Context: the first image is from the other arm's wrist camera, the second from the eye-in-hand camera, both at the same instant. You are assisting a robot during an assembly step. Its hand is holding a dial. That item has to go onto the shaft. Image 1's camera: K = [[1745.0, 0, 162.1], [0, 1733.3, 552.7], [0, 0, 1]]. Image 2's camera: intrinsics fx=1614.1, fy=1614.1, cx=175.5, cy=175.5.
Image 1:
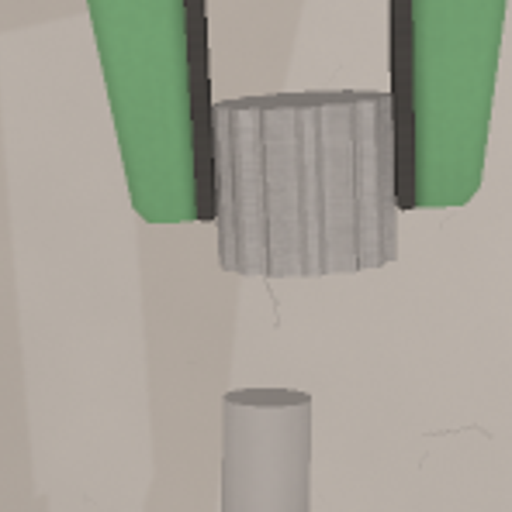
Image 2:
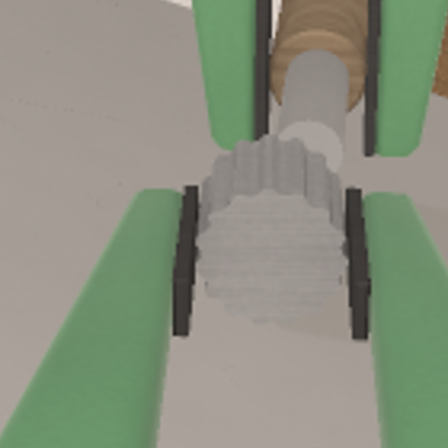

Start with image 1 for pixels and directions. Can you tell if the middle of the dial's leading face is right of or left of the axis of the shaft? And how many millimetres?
3.3 mm right

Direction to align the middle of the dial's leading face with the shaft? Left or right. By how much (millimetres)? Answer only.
3.3 mm left

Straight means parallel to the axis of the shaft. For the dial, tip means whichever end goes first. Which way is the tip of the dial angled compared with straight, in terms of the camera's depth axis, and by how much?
Away from the camera, 2°

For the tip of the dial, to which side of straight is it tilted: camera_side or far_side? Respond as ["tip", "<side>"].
["tip", "far_side"]

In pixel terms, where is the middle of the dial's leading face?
[308, 260]

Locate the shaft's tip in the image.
[267, 397]

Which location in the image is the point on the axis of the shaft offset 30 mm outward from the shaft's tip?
[274, 52]

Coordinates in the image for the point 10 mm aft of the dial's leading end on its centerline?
[303, 145]

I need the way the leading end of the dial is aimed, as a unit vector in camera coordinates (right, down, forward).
[0.07, 0.94, 0.33]

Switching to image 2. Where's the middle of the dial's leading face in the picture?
[271, 200]

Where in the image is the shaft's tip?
[308, 152]

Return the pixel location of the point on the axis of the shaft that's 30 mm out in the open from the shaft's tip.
[292, 282]

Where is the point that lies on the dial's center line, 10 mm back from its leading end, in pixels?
[271, 241]

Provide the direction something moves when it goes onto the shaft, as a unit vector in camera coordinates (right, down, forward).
[0.13, -0.44, 0.89]

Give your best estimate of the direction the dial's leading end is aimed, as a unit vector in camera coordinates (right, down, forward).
[0.06, -0.41, 0.91]

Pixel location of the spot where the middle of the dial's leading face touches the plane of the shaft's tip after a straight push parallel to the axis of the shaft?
[279, 151]

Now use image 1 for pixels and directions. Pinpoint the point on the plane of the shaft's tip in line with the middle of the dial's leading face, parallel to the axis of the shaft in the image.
[304, 397]
